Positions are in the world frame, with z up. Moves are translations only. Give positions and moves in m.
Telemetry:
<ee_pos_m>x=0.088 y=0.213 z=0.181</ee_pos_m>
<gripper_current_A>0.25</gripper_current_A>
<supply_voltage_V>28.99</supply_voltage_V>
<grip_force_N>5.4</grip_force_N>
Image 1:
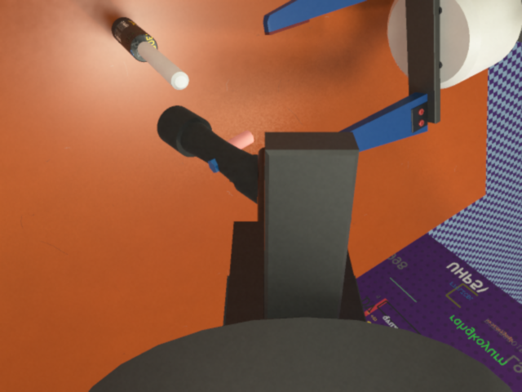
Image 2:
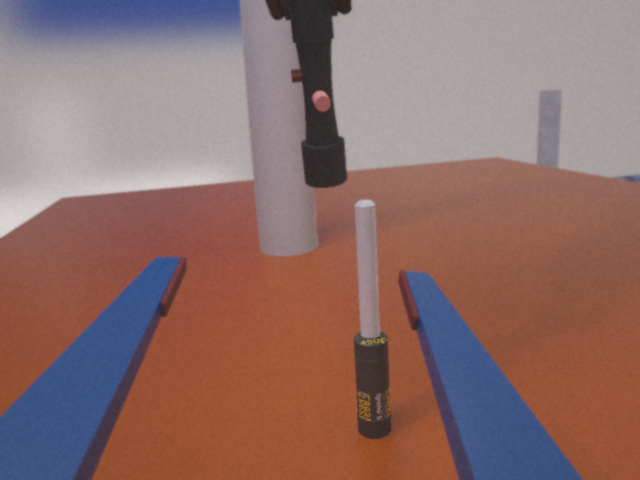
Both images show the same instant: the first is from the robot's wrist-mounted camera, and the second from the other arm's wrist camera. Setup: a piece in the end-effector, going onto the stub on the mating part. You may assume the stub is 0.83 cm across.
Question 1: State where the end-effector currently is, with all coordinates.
x=0.088 y=0.213 z=0.181
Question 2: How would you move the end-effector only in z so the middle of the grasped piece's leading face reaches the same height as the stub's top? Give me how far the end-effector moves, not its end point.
x=0.000 y=0.000 z=-0.008
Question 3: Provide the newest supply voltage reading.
28.99 V
